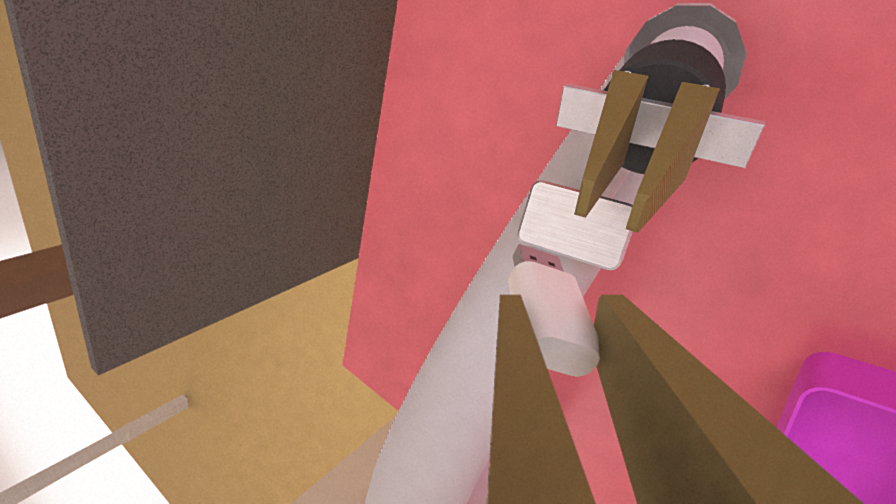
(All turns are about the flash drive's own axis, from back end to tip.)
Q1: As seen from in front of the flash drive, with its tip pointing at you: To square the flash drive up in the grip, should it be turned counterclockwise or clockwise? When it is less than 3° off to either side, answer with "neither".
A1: clockwise
